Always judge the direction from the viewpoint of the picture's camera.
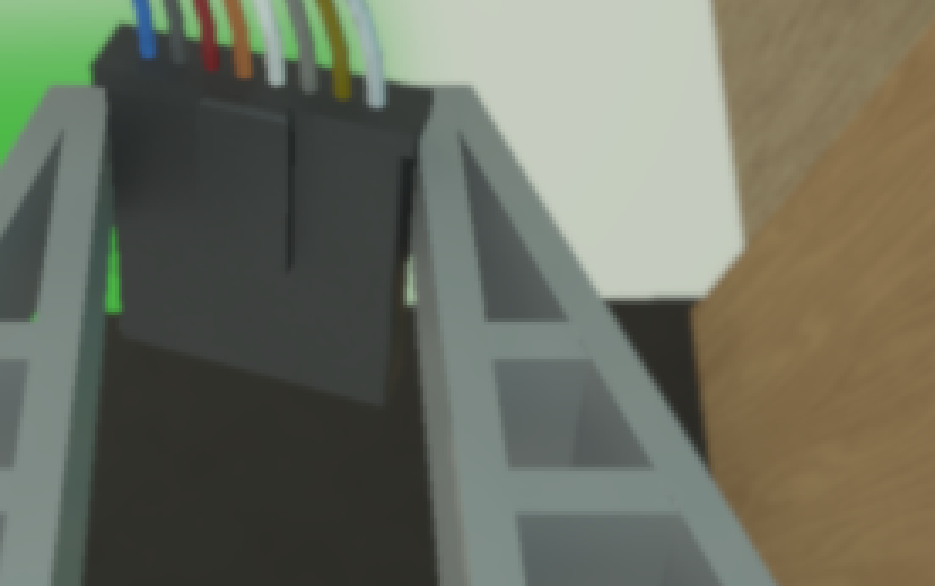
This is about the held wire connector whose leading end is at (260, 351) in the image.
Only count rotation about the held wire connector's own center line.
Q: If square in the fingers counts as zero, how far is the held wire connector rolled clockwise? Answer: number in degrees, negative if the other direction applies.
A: +19
